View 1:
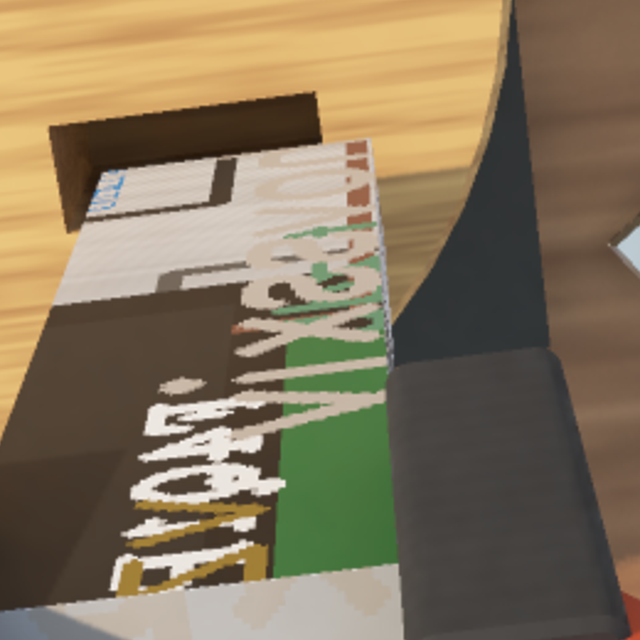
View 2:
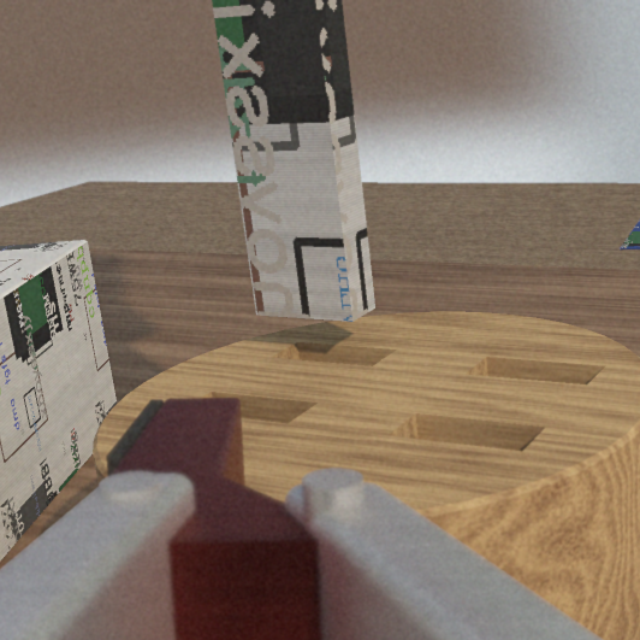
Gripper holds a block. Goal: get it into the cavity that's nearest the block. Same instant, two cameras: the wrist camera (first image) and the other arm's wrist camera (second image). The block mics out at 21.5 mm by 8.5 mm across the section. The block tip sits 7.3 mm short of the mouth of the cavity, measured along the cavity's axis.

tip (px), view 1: (244, 206)
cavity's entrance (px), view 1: (189, 163)
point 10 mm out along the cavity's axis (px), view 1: (182, 193)
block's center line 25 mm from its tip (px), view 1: (231, 296)
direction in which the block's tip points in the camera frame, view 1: [0.00, -0.34, 0.94]
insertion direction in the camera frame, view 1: [0.00, -0.34, 0.94]
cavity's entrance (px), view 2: (333, 353)
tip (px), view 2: (315, 311)
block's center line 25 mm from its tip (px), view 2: (299, 181)
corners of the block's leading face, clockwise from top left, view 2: (256, 315), (281, 302), (375, 308), (352, 321)
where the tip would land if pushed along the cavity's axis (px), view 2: (320, 348)
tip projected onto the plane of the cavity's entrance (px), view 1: (247, 183)
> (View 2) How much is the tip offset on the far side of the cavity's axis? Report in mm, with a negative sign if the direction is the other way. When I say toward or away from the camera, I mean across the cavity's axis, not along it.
+4.4
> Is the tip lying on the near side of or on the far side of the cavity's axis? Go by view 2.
far side
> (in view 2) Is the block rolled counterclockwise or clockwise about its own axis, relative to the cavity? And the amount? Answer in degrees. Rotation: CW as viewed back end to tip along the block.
0 degrees
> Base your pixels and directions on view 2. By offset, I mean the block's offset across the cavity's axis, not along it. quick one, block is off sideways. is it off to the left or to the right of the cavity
to the left
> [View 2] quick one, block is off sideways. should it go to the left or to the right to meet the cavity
to the right
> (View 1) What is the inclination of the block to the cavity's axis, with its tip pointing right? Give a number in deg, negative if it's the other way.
0
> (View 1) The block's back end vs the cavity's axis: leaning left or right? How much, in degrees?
0 degrees
